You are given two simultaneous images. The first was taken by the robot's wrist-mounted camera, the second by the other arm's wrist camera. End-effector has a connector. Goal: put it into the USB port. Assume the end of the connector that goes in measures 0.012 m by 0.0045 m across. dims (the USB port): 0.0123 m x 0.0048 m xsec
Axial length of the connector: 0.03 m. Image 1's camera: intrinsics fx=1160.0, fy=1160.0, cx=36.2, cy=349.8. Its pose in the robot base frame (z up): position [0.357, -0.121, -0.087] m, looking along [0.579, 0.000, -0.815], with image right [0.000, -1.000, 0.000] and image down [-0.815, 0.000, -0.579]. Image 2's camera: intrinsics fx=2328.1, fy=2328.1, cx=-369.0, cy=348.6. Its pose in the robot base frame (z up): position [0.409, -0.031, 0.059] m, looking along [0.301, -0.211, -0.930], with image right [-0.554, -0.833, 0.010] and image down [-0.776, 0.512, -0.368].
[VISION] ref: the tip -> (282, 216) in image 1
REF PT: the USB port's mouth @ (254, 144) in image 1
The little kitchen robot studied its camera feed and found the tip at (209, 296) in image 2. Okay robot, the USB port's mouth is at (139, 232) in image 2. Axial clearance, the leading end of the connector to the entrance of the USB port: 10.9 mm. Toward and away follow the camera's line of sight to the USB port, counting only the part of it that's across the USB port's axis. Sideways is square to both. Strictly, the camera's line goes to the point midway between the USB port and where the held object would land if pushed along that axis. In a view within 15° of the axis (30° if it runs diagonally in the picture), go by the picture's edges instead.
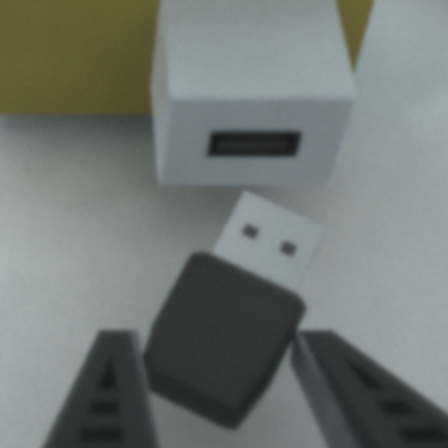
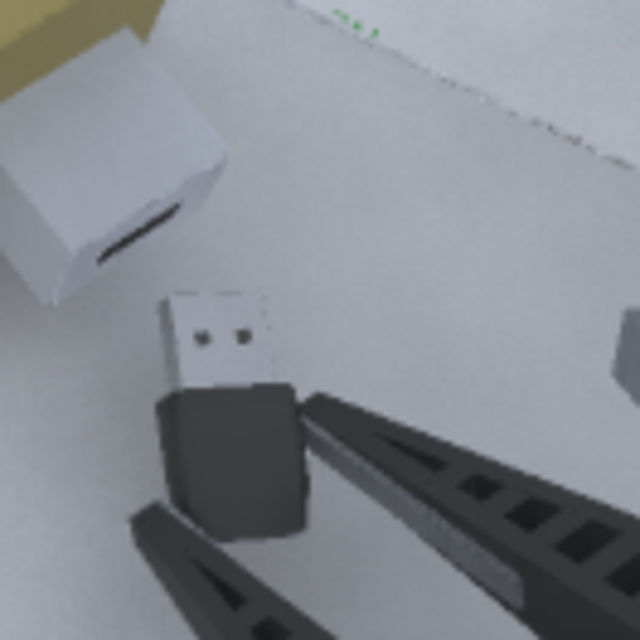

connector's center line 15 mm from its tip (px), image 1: (237, 304)
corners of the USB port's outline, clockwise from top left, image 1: (211, 131), (302, 131), (296, 156), (206, 156)
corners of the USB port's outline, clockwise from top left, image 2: (103, 249), (183, 199), (174, 215), (95, 265)
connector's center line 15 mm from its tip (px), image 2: (227, 416)
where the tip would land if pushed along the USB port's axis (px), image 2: (154, 228)
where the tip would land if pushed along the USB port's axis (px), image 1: (272, 157)
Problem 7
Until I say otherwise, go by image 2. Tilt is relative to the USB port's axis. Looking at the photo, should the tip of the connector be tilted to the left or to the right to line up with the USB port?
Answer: To the left.
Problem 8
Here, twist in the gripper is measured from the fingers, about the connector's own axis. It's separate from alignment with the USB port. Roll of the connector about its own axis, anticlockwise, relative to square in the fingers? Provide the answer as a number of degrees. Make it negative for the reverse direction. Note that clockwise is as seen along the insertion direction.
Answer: -2
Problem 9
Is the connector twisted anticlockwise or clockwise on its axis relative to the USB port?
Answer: clockwise
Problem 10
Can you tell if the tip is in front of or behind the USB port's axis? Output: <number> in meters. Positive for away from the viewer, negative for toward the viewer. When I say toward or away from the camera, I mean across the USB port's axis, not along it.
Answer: +0.0035
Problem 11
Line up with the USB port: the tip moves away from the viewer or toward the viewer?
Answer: toward
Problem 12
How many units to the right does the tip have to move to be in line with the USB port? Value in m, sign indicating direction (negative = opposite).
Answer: -0.0016
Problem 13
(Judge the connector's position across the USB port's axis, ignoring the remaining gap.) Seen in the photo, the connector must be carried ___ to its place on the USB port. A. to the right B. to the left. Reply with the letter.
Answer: B
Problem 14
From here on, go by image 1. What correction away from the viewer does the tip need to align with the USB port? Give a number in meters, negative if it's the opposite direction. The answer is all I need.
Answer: -0.0032
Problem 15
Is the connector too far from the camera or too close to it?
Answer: Too far from the camera, by 3.2 mm.
